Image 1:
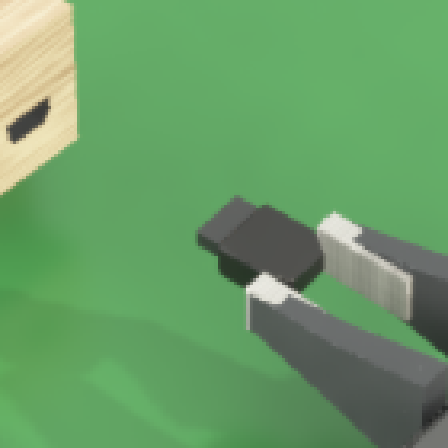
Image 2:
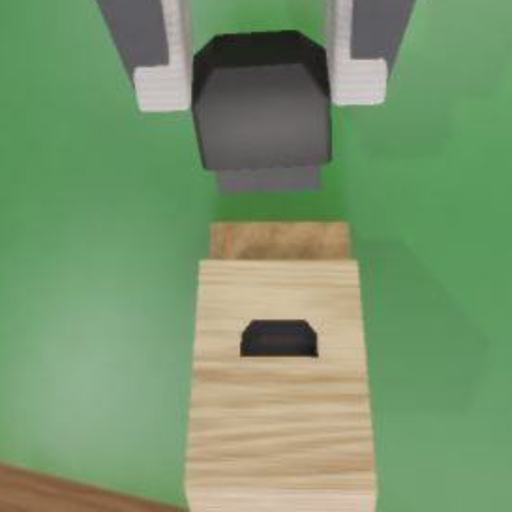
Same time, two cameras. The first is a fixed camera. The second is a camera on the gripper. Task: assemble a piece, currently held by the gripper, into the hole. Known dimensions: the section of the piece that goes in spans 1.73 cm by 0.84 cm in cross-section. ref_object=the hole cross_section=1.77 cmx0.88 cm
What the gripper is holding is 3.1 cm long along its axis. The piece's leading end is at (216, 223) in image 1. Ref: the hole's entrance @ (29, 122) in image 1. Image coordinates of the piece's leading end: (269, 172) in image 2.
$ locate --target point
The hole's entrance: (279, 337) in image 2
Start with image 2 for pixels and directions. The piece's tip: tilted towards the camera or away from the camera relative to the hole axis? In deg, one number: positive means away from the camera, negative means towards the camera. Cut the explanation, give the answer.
0

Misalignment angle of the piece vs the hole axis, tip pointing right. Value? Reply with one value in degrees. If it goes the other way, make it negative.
2

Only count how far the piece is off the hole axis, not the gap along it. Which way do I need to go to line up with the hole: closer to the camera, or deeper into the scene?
Deeper into the scene.

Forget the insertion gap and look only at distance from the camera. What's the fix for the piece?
Move it away from the camera.
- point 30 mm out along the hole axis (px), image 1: (106, 168)
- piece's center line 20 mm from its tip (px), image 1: (275, 257)
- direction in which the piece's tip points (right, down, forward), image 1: [-0.75, -0.41, 0.51]
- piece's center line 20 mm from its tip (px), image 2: (261, 96)
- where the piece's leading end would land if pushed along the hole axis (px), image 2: (278, 354)
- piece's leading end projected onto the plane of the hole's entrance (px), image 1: (28, 112)

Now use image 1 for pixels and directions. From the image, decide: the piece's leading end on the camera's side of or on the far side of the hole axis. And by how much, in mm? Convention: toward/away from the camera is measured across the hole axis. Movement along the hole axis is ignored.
camera's side, 3 mm
